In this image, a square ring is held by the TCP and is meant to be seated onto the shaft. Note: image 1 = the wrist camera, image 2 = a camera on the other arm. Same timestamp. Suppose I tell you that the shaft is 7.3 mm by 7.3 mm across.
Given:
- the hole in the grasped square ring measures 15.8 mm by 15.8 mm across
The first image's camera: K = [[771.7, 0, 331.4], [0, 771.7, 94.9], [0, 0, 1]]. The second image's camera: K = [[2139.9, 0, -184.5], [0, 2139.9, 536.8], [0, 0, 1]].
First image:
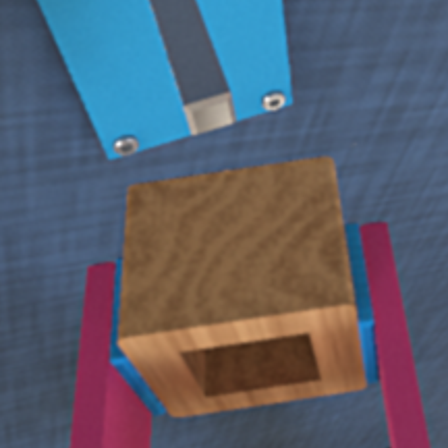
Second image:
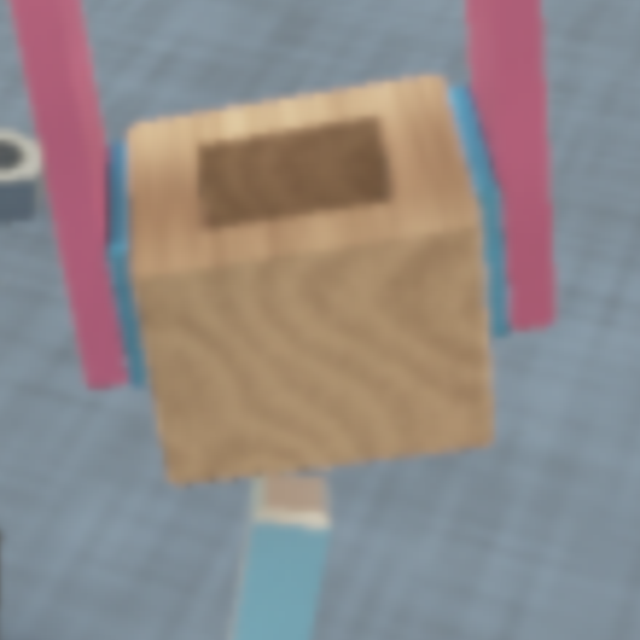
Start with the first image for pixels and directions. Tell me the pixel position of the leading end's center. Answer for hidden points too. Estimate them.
(246, 222)
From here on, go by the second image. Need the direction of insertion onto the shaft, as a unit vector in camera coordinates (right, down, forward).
[0.01, 0.77, 0.64]
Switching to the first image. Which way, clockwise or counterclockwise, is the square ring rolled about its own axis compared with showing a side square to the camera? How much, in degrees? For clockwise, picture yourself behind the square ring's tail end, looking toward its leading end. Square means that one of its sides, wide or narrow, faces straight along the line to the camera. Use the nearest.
8 degrees counterclockwise
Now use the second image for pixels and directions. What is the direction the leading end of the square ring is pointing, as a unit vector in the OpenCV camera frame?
[0.24, 0.79, 0.57]
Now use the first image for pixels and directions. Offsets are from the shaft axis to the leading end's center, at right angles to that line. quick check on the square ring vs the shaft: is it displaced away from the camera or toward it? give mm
away from the camera, 5 mm
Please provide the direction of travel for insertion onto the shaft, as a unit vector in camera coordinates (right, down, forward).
[-0.35, -0.73, 0.59]
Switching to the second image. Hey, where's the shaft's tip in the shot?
(293, 492)
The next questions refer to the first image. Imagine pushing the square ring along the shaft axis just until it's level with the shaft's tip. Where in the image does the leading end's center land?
(216, 135)
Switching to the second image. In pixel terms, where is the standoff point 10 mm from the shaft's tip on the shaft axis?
(307, 409)
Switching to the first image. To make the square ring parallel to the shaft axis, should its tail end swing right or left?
right
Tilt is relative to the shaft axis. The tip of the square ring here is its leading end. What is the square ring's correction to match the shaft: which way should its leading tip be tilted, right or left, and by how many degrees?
Left, 14 degrees
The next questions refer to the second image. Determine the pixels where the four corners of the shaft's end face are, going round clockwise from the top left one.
(264, 472), (322, 477), (323, 513), (263, 508)
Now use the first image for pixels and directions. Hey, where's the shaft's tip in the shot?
(212, 117)
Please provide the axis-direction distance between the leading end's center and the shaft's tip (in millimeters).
17
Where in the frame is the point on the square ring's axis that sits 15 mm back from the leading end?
(251, 320)
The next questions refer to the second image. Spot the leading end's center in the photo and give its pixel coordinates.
(318, 381)
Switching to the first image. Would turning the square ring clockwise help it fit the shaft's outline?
Yes.
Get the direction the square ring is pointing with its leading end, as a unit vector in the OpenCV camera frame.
[-0.12, -0.75, 0.65]
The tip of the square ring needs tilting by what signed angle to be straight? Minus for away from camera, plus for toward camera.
+3°
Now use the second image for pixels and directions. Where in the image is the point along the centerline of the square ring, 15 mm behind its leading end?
(300, 236)
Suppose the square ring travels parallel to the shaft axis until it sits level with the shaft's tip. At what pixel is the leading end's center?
(293, 523)
